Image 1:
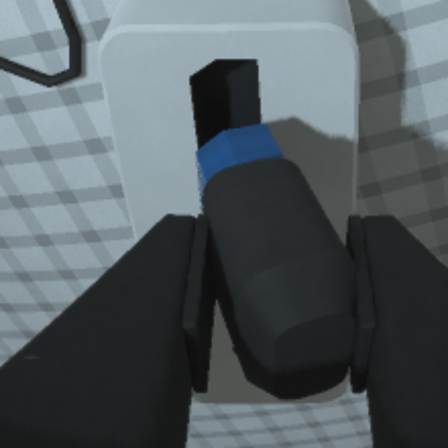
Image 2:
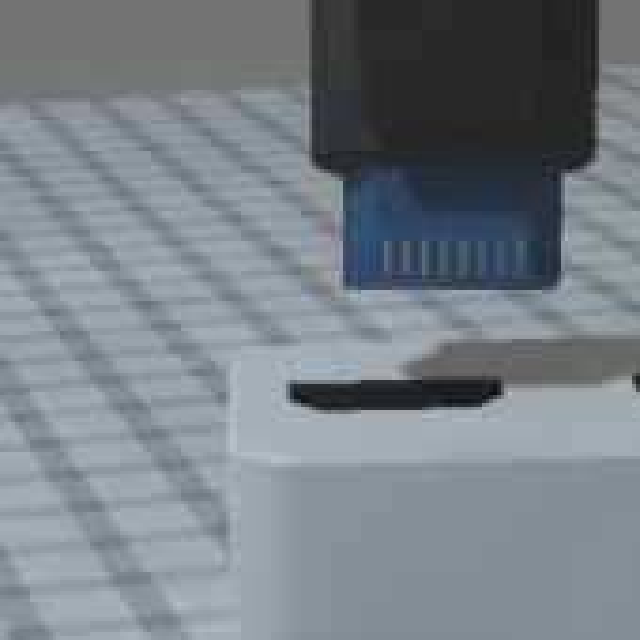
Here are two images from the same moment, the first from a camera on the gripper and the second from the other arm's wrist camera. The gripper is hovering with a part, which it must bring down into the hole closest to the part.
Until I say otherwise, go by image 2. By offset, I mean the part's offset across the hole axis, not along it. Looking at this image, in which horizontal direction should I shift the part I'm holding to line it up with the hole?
To the left.

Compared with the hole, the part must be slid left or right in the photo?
Left

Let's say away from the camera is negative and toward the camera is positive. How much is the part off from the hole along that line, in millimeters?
-2 mm

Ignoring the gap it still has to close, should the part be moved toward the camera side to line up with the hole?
Yes

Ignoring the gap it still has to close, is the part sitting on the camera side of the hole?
No

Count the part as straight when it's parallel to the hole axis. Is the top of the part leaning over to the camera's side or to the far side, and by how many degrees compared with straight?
To the far side, 18 degrees.

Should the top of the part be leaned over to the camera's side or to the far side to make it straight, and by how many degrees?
To the camera's side, 18 degrees.

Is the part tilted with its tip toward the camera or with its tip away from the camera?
It's tilted 18° with its tip toward the camera.
